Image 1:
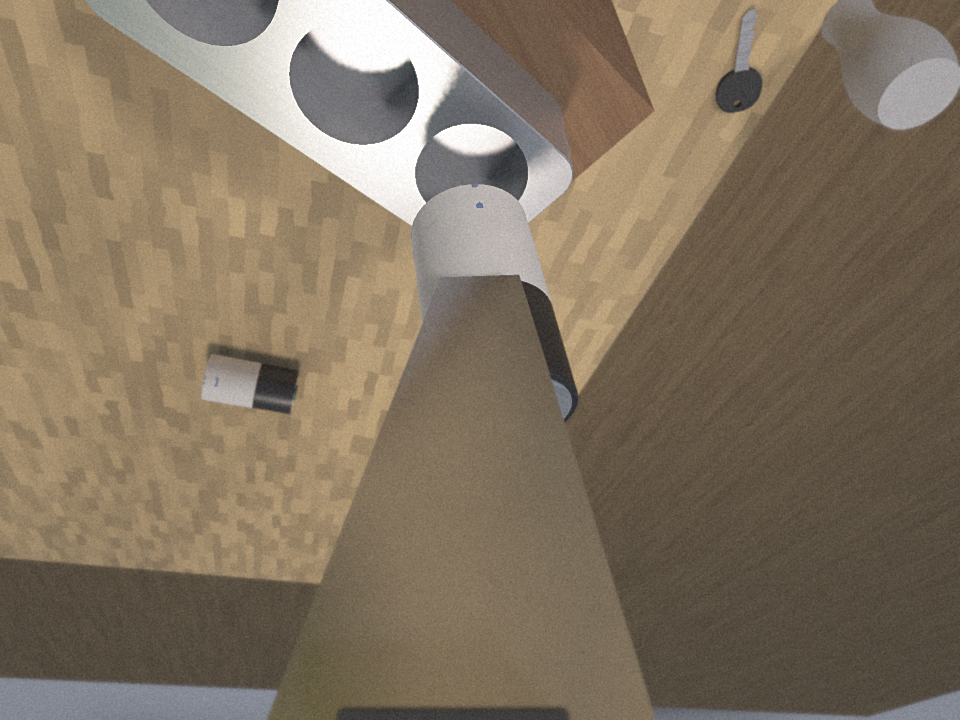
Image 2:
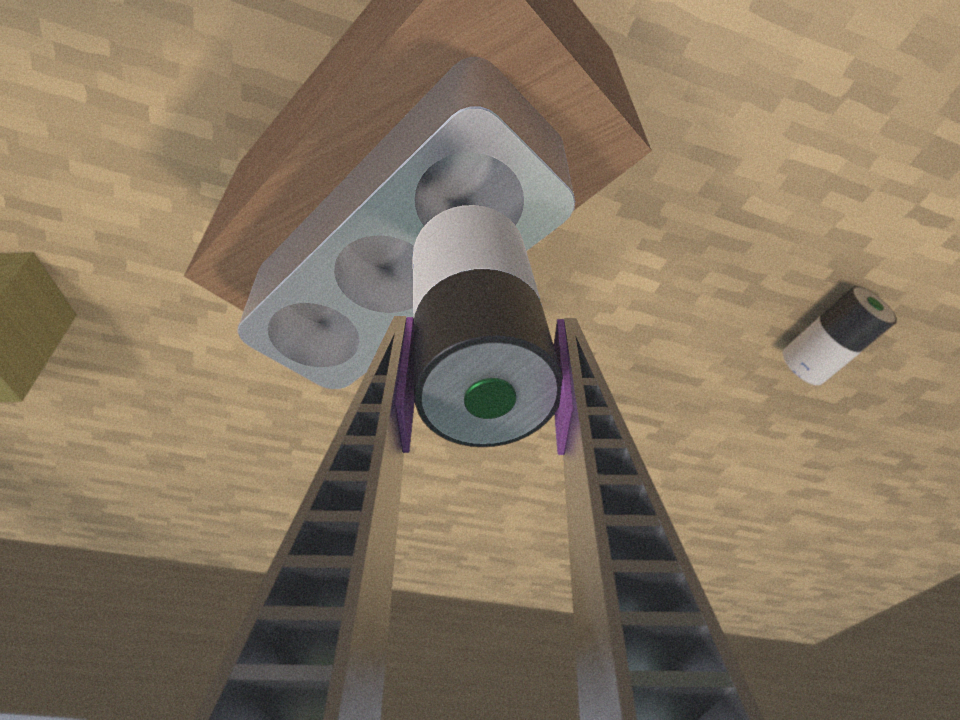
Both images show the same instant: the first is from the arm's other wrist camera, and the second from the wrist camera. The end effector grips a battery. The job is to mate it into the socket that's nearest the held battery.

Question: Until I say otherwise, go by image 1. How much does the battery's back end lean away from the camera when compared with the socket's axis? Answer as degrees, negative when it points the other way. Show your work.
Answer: If it were straight, the battery would be seen about 38° from end-on
It's seen about 43° from end-on
Its back end leans 43 - 38 = 5° farther from the camera, so its tip points closer to the camera
Answer: 5
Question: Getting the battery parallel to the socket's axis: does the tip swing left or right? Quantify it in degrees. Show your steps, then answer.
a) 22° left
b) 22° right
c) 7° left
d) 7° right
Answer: Tip at (469, 231)
10 mm back along its center line: (474, 255)
If it were straight, that would be at (469, 254)
The difference has a component of 4.9 px right
At about 3.66 px/mm, that's 4.9 / 3.66 = 1.3 mm
Its back end leans asin(1.3 / 10) = 7° that way, so its tip points left
Answer: d
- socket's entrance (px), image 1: (471, 176)
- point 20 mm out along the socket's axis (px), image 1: (472, 216)
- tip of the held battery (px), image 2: (469, 256)
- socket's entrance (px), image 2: (469, 203)
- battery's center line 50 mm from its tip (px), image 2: (485, 365)
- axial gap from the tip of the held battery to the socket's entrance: 26.7 mm
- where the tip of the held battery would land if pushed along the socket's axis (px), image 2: (469, 205)
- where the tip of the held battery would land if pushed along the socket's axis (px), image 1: (468, 176)
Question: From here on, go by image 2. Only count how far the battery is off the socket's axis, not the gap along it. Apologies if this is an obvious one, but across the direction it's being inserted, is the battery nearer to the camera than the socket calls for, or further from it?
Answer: further
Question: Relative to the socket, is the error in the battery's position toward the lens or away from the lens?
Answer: Away from the lens
